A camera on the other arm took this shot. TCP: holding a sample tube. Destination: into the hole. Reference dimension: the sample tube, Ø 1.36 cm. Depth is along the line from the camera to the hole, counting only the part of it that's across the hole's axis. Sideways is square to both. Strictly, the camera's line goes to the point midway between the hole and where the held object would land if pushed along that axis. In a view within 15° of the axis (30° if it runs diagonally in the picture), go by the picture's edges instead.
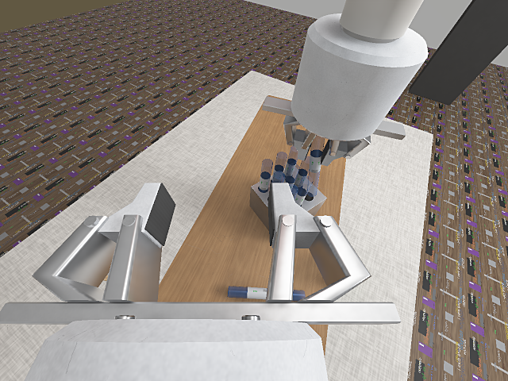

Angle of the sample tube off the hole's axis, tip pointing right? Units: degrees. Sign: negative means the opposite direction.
+13
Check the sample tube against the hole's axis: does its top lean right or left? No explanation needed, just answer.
left
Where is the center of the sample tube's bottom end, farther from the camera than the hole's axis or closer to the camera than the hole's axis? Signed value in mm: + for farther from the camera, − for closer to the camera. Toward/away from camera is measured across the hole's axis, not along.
+5.2
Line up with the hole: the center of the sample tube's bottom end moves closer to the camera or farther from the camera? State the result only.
closer
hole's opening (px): [308, 196]
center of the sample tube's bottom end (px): [311, 193]
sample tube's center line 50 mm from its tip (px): [314, 169]
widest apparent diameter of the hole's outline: 11 px
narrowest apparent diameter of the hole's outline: 9 px
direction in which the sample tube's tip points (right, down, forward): [0.17, 0.59, 0.79]
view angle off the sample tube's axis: 38°
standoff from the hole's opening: 3.5 mm
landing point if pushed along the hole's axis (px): [311, 194]
